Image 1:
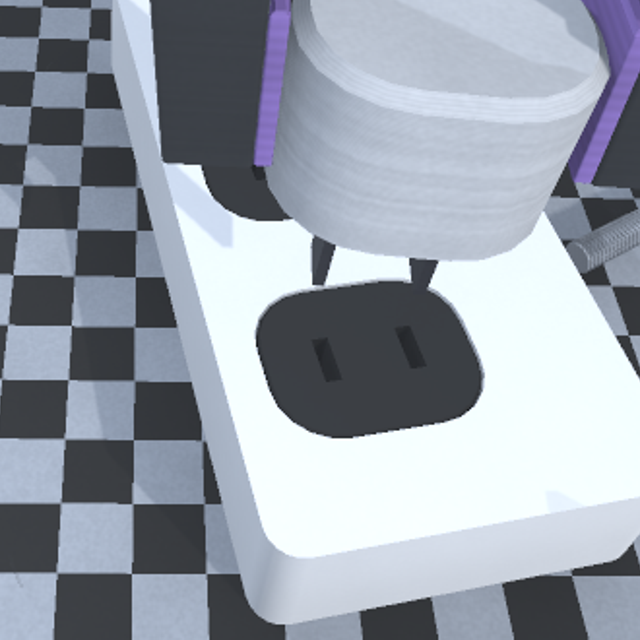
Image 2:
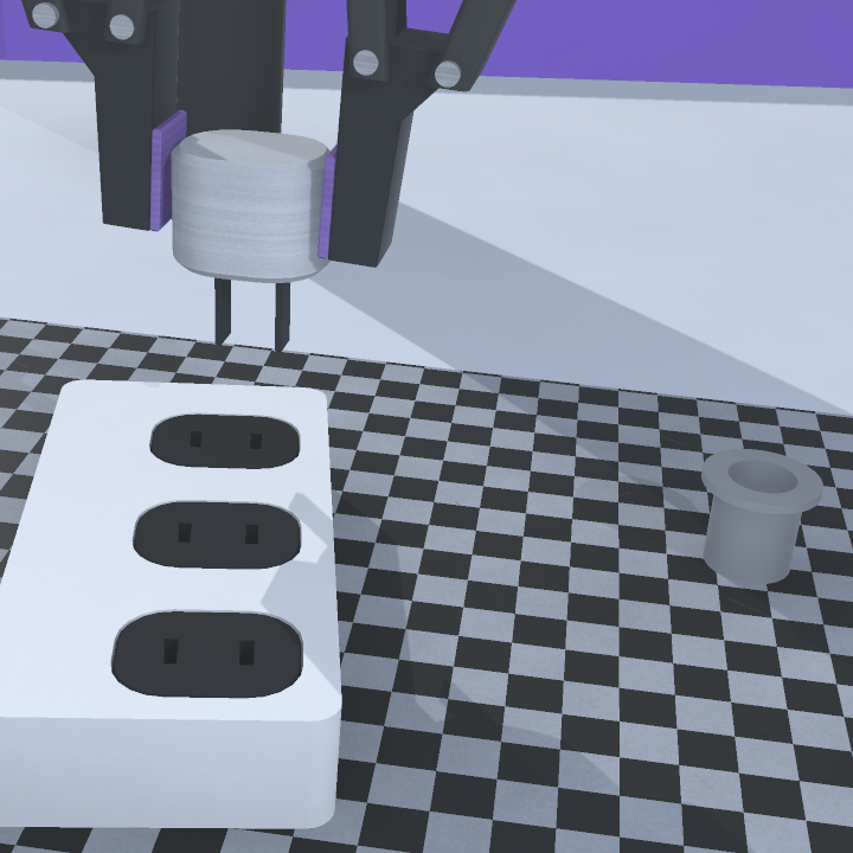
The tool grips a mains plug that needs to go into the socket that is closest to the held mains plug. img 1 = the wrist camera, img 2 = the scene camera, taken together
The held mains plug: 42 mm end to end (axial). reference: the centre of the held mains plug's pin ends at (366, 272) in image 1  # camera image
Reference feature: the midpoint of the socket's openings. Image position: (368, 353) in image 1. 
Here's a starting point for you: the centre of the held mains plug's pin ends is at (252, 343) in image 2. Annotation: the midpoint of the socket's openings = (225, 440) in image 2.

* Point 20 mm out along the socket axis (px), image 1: (396, 266)
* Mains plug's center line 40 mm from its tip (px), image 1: (449, 28)
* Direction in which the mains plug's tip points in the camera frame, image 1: [-0.08, 0.67, 0.74]
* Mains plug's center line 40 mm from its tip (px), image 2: (253, 155)
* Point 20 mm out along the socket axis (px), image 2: (227, 353)
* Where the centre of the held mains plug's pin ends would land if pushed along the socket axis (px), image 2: (249, 437)
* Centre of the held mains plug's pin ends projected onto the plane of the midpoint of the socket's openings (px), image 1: (338, 367)

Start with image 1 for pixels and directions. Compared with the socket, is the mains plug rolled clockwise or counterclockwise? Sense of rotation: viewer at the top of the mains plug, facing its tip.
Clockwise

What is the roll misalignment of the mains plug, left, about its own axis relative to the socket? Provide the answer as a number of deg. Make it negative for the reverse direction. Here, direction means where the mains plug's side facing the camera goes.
15

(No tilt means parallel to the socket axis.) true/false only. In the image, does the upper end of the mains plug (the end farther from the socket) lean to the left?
false

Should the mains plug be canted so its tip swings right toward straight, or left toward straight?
Right

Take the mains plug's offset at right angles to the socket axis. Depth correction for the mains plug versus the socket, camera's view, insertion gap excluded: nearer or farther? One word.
farther
